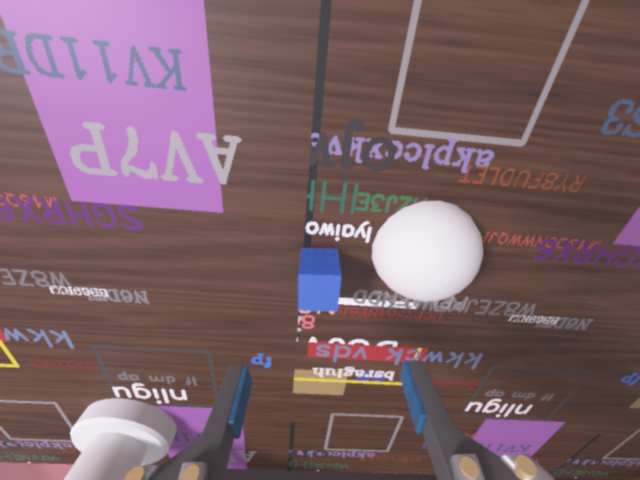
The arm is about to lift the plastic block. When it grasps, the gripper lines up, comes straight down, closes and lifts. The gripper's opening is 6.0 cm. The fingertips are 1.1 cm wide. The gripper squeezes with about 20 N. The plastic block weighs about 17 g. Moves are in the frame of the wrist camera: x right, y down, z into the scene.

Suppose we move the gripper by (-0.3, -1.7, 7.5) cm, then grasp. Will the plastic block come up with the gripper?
Yes

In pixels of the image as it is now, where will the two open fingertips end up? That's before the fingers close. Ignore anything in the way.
(275, 292) and (362, 289)

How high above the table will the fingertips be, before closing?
0.9 cm

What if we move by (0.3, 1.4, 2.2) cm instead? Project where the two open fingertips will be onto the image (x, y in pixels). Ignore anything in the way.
(269, 380) and (394, 376)

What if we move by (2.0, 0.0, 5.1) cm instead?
(306, 329) and (407, 326)

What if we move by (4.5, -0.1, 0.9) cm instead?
(360, 360) and (499, 356)

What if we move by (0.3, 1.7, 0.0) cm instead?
(257, 417) and (408, 412)
